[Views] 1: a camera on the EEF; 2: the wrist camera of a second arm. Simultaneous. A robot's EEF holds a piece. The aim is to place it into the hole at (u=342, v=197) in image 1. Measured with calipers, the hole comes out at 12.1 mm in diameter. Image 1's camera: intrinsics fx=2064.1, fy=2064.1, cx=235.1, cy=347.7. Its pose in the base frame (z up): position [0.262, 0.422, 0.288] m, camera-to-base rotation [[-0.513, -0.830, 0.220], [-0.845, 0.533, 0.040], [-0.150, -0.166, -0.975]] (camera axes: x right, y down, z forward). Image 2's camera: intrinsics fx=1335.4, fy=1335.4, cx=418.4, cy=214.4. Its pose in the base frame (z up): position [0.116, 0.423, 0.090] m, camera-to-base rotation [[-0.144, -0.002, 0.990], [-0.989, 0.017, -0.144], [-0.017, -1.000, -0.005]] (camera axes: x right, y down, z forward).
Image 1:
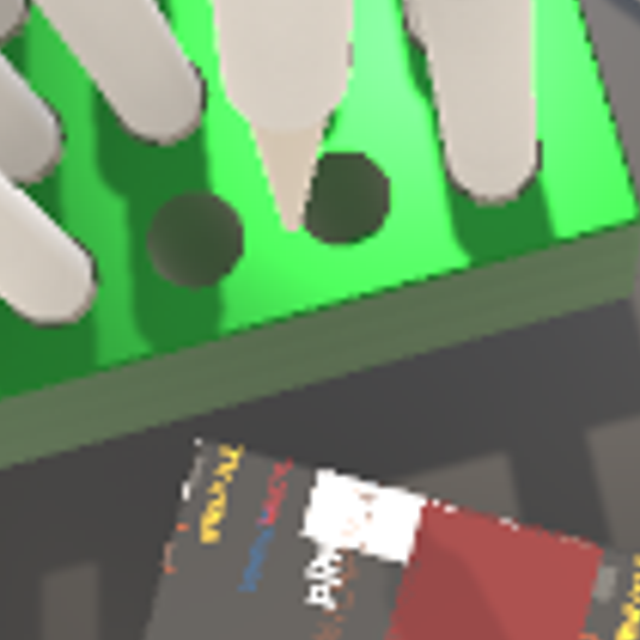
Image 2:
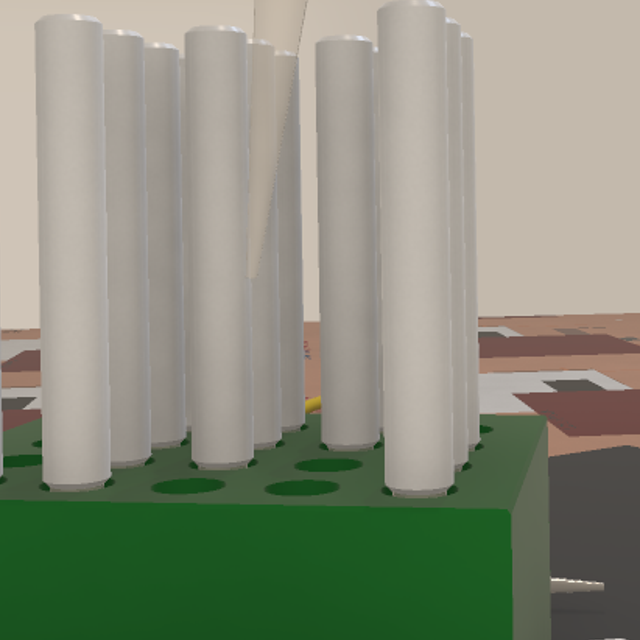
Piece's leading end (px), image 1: [291, 225]
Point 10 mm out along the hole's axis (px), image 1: [334, 177]
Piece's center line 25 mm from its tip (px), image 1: [288, 150]
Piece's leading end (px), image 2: [251, 278]
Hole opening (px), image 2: [302, 487]
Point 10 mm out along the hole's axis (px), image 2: [301, 423]
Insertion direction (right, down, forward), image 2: [0.02, 1.00, 0.00]
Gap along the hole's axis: 33.3 mm
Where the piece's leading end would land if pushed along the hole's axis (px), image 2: [255, 501]
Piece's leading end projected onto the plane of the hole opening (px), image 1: [325, 287]
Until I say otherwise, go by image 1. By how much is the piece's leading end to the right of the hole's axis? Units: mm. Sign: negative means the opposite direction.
-2.1
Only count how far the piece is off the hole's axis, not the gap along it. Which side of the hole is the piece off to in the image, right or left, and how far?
Left, 2.1 mm
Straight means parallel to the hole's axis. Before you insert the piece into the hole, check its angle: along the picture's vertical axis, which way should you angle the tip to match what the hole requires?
Up
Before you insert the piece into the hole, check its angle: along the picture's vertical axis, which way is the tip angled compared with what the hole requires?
Down
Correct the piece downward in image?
No
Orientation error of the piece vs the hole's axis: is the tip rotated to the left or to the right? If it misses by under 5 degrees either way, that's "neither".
Left
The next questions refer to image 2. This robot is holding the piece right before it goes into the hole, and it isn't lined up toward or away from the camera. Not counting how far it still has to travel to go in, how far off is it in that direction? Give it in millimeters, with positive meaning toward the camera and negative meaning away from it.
+8.5 mm
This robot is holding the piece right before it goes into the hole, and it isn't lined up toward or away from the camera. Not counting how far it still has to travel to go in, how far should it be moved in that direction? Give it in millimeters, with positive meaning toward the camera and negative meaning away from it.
-8.5 mm
